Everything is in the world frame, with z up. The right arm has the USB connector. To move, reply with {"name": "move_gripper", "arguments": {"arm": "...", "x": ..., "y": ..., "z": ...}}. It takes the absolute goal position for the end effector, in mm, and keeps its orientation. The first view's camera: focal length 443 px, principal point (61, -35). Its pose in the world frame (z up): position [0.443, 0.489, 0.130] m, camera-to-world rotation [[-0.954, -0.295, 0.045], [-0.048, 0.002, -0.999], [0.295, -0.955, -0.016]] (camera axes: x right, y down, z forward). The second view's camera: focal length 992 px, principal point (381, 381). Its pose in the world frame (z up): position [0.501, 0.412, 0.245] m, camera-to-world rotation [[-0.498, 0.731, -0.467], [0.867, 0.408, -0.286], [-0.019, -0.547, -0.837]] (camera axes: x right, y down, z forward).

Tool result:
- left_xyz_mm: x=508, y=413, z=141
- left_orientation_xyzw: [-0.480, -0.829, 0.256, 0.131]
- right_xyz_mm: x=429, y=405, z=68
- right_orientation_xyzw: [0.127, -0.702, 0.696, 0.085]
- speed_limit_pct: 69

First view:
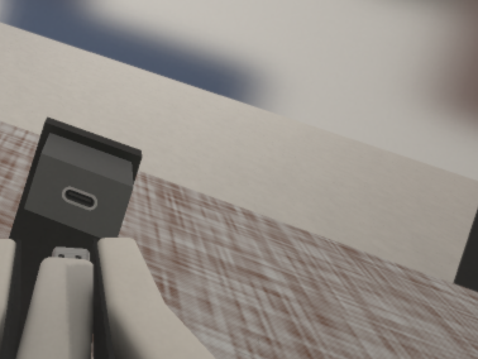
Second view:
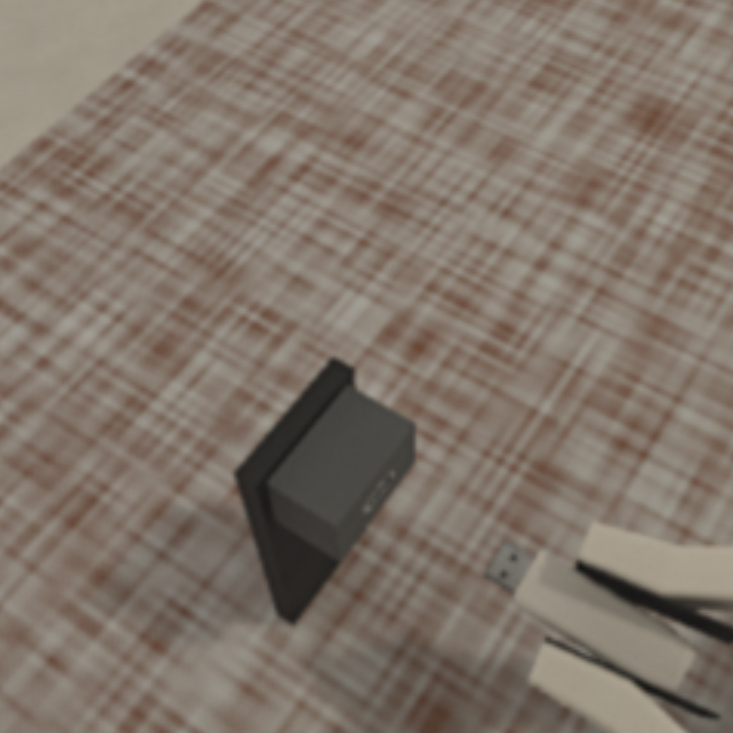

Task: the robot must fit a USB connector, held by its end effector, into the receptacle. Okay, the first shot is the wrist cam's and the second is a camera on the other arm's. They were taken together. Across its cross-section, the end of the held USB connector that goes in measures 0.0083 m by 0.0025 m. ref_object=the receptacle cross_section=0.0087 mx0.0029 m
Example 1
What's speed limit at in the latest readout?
69%

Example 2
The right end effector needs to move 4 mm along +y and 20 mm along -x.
{"name": "move_gripper", "arguments": {"arm": "right", "x": 409, "y": 409, "z": 68}}

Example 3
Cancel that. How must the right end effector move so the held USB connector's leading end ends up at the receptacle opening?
{"name": "move_gripper", "arguments": {"arm": "right", "x": 427, "y": 378, "z": 67}}
